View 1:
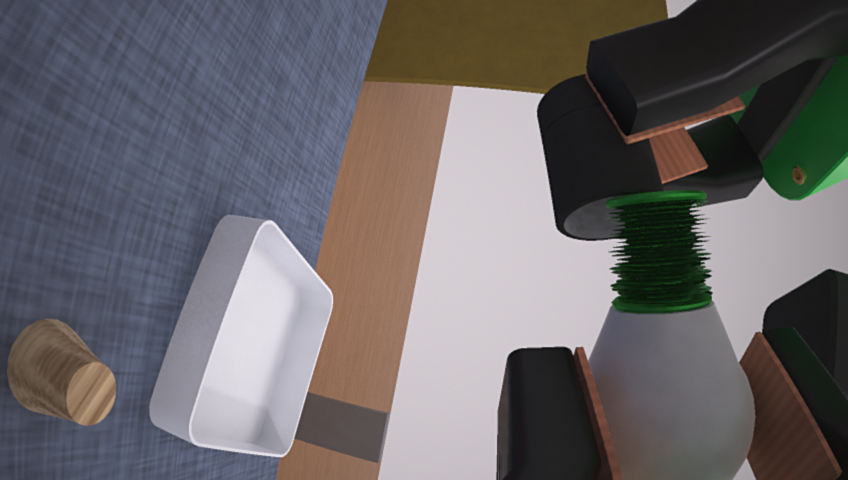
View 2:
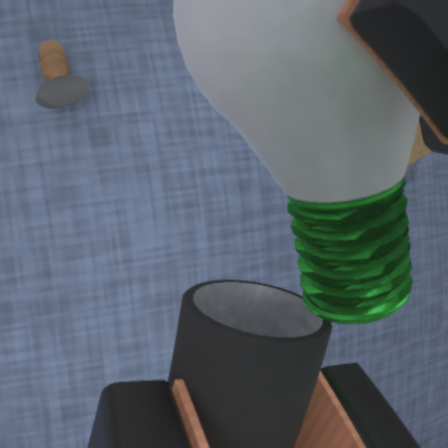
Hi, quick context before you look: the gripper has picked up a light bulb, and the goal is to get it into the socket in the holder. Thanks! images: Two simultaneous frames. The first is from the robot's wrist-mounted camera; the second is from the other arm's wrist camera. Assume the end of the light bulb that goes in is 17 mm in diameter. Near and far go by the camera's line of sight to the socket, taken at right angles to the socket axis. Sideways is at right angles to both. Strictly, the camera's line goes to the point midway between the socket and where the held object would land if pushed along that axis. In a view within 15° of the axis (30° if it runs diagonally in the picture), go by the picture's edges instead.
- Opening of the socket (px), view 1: (612, 218)
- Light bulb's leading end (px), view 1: (655, 195)
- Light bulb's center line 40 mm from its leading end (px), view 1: (658, 439)
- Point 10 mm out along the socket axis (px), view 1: (621, 270)
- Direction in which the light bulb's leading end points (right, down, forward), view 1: [-0.07, -1.00, 0.01]
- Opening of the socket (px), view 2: (258, 306)
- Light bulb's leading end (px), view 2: (357, 293)
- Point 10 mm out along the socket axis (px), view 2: (271, 234)
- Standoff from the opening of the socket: 3 mm
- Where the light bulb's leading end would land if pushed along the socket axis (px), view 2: (351, 313)
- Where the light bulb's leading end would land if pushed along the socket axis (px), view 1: (651, 178)
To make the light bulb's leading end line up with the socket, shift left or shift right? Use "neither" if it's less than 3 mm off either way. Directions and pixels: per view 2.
Left
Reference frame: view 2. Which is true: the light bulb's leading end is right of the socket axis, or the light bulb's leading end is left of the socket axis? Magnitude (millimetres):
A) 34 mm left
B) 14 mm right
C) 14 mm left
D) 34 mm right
B
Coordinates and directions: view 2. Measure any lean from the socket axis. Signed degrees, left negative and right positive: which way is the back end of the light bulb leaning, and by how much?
-17.5°
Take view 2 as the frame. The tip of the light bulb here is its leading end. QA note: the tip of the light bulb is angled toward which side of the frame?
Right
